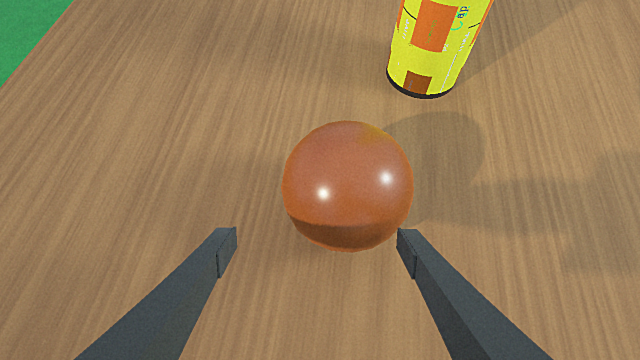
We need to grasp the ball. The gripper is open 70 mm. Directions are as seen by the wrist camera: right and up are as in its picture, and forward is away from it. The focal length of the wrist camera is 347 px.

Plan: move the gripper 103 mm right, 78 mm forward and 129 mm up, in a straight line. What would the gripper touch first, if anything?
The ball

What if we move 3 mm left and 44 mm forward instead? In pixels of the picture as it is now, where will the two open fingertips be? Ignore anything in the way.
(249, 223) and (373, 224)

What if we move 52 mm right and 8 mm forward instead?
(354, 234) and (506, 235)
